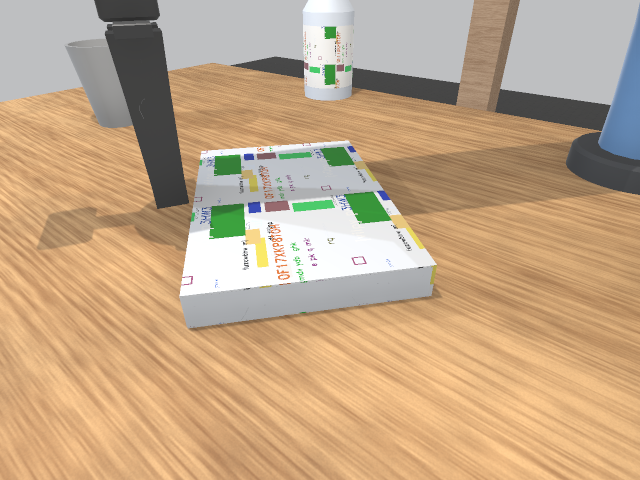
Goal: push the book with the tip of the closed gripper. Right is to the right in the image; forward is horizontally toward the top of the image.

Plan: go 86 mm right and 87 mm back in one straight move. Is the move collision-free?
No.
